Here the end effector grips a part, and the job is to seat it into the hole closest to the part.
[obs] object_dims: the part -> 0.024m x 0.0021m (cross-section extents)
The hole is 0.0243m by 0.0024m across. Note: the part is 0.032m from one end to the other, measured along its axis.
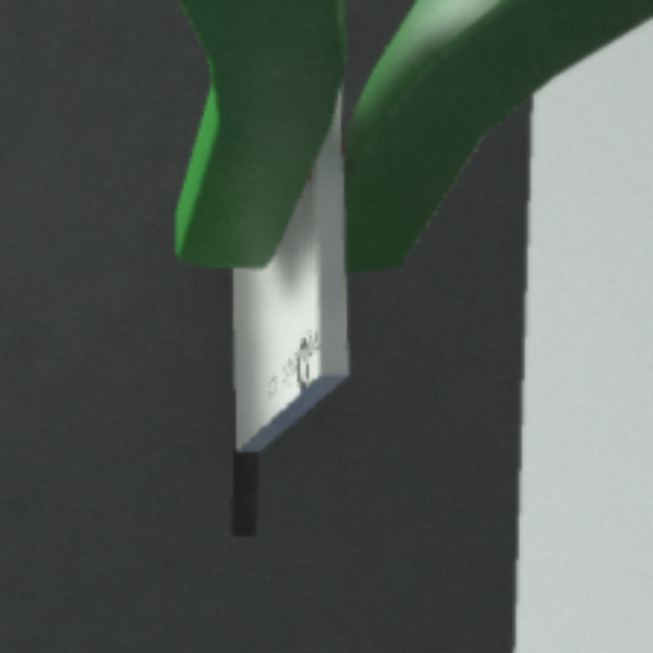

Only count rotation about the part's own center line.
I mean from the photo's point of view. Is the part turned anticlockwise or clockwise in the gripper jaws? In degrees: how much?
3° anticlockwise
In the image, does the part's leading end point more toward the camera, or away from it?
Away
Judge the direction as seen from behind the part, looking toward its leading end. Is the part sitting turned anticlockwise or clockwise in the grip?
Anticlockwise
